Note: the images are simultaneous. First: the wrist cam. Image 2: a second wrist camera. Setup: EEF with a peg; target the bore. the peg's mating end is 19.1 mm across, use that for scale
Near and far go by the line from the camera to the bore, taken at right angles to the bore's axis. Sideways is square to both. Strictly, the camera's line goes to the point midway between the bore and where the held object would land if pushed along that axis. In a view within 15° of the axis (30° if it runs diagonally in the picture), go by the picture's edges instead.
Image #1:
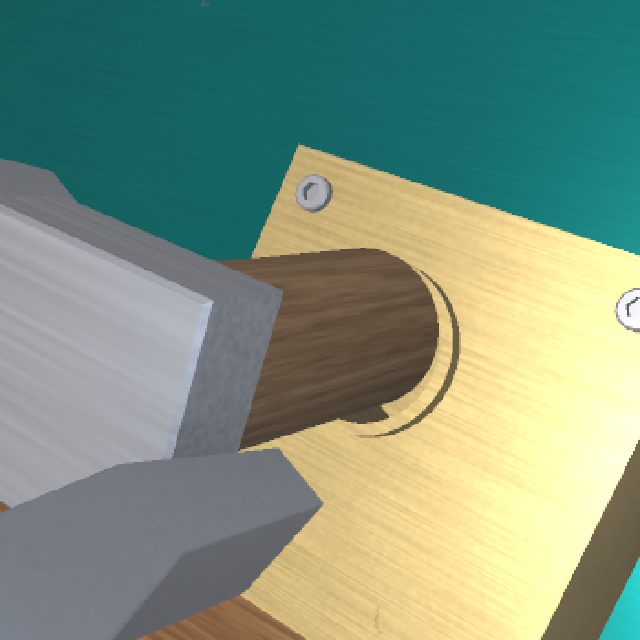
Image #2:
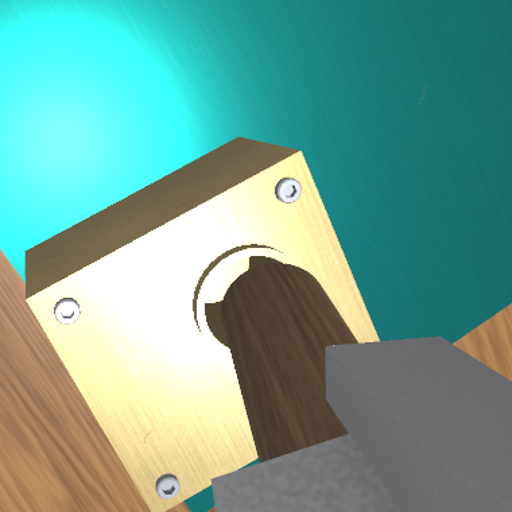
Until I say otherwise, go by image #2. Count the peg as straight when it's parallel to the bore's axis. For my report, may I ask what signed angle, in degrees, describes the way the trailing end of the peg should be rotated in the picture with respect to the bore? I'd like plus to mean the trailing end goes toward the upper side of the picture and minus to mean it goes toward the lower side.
+14°
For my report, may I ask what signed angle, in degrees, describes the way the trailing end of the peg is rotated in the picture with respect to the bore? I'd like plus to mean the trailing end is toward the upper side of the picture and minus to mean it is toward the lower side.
-14°
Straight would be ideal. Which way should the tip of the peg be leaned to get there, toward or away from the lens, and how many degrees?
Toward the lens, 3°
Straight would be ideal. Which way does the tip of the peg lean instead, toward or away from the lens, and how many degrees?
Away from the lens, 3°
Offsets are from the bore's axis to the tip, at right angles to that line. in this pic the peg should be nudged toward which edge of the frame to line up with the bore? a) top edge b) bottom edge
b
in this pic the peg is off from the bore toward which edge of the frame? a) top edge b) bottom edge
a
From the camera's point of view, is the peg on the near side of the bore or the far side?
The far side.
